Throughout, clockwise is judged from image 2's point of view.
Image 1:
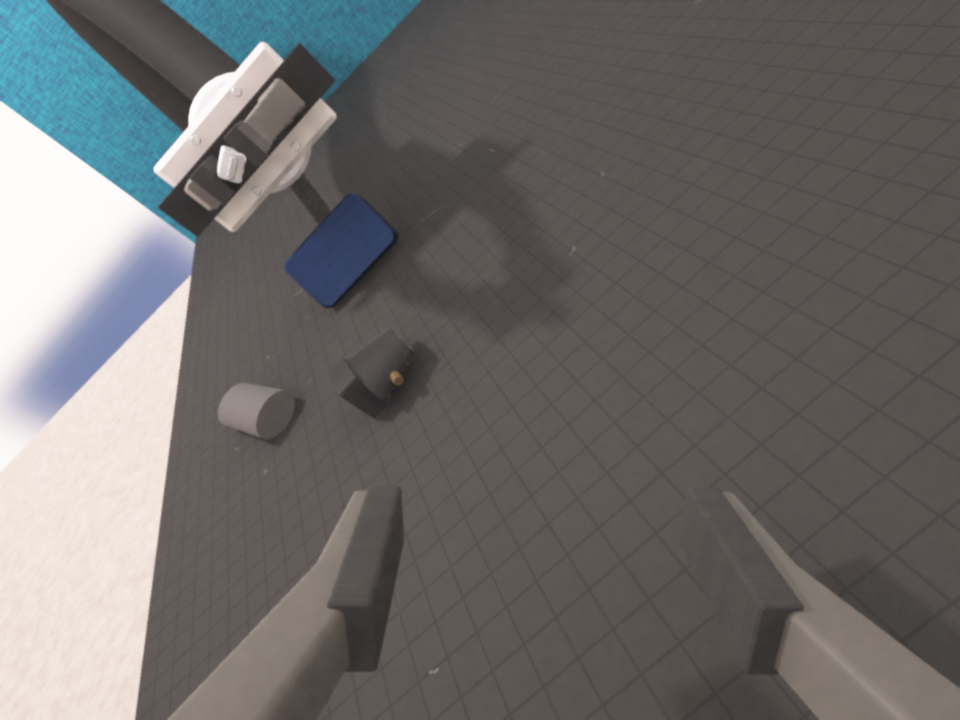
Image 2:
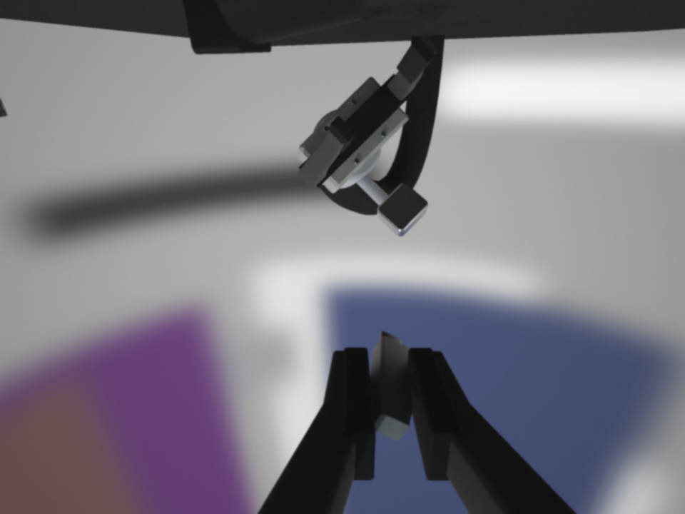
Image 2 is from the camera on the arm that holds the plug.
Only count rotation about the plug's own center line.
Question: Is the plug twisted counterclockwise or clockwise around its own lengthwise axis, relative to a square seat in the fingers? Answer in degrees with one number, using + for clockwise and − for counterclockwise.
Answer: 26
